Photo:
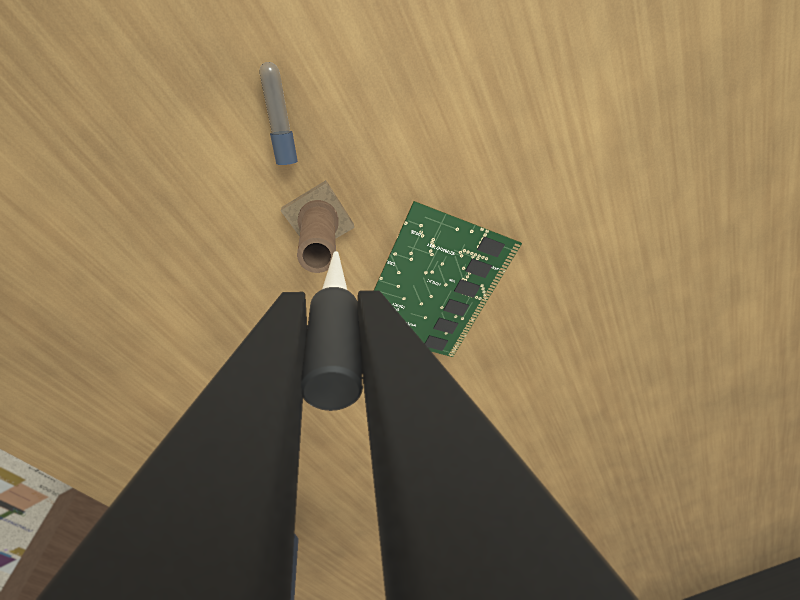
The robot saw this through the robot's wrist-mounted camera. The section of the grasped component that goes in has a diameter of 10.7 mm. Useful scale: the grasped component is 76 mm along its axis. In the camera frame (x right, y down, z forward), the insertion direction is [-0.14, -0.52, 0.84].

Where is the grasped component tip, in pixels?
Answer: (335, 253)

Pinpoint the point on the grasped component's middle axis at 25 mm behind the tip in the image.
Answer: (334, 285)

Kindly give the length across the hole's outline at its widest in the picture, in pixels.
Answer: 28

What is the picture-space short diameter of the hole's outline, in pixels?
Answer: 25

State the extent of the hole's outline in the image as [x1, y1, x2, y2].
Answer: [302, 242, 330, 268]

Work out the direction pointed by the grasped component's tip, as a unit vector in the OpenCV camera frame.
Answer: [-0.10, -0.55, 0.83]

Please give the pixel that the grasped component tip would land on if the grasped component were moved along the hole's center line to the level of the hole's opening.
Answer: (335, 252)

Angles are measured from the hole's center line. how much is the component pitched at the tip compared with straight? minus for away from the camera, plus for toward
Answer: +1.8°

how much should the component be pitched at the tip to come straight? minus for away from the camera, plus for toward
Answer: -1.8°

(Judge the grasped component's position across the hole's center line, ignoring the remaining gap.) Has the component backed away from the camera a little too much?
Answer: No

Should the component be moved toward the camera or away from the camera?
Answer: away from the camera

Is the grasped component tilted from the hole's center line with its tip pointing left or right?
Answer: right

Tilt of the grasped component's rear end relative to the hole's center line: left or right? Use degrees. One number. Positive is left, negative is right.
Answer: 2.0

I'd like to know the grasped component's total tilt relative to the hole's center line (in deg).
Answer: 2.7
